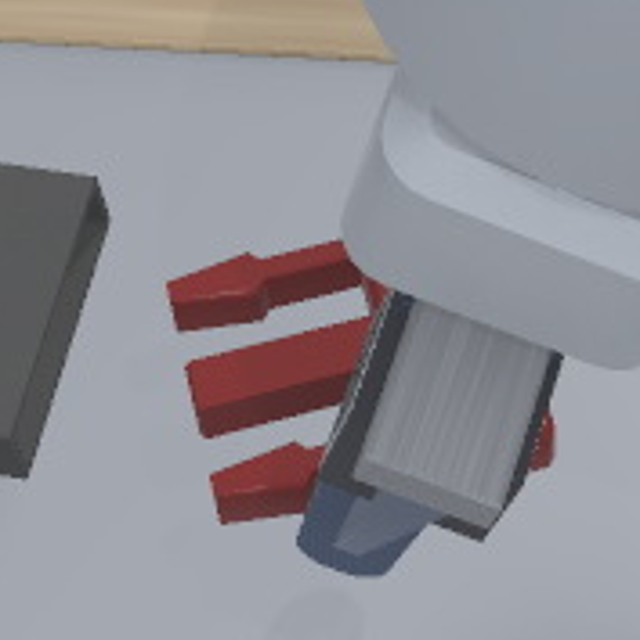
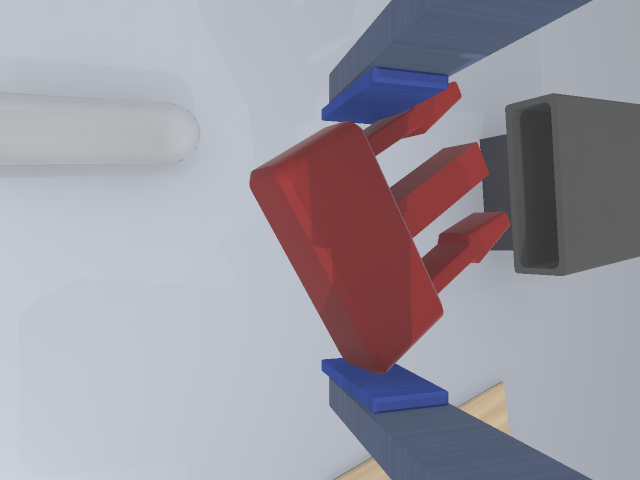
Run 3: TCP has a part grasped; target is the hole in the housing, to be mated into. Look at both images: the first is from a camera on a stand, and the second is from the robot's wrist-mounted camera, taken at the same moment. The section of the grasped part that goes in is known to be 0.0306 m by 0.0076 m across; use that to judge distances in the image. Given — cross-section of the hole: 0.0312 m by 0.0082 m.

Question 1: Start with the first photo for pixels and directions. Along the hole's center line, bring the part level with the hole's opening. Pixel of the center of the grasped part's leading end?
(50, 379)
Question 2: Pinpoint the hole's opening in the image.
(62, 325)
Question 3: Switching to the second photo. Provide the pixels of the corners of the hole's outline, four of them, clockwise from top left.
(510, 110), (550, 100), (559, 269), (519, 267)
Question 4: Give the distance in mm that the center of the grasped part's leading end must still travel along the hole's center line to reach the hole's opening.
16.5 mm
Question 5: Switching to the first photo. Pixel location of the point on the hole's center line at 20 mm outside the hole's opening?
(233, 351)
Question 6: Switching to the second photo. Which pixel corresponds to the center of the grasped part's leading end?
(467, 159)
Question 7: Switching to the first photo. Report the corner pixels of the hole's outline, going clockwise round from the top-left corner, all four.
(94, 188), (106, 224), (28, 467), (14, 434)
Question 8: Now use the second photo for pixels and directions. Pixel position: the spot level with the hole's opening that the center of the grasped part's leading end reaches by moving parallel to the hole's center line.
(522, 159)
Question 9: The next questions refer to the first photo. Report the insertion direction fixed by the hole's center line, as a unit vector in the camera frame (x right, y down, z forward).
[-0.98, -0.12, 0.13]
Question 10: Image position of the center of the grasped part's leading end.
(192, 401)
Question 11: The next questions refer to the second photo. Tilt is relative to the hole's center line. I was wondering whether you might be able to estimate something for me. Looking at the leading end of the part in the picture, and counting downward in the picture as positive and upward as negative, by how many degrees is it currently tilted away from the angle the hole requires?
-26°
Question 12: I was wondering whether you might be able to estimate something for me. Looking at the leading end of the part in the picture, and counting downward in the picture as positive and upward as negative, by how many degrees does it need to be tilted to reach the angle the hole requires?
+26°
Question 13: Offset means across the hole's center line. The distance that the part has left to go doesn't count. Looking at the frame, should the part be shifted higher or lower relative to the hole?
Lower
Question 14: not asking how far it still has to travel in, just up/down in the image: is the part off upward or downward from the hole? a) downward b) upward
b
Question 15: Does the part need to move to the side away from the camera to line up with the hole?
No
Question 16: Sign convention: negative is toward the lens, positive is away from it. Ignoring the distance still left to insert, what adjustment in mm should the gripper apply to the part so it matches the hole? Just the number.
-2.7
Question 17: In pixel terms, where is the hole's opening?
(534, 187)
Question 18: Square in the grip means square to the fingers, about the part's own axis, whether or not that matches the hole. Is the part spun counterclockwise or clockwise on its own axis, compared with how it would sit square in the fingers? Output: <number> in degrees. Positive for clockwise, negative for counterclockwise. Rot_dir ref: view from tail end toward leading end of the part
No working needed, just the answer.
1
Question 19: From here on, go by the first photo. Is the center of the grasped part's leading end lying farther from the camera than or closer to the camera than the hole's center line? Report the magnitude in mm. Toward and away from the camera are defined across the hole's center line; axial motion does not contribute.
closer, 0.4 mm
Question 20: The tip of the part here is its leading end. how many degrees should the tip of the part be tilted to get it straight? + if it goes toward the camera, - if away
-13°
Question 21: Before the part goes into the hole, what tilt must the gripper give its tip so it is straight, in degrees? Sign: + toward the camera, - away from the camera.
-13°
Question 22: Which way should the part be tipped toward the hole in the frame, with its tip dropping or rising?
rising
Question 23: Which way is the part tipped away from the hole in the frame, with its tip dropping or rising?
dropping
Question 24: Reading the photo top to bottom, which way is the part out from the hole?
Toward the bottom
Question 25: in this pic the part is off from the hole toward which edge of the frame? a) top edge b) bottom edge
b
